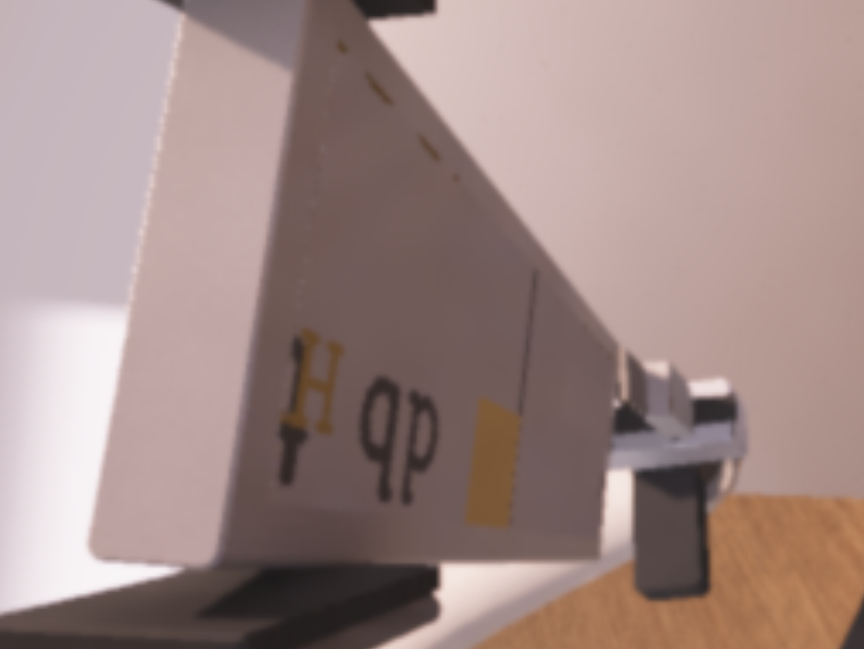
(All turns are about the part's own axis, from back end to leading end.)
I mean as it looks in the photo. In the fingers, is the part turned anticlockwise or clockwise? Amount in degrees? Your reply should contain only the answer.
4° clockwise

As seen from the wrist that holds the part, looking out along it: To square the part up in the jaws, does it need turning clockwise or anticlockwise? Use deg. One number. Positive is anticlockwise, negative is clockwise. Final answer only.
+4

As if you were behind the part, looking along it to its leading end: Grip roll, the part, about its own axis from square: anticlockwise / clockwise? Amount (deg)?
4° clockwise
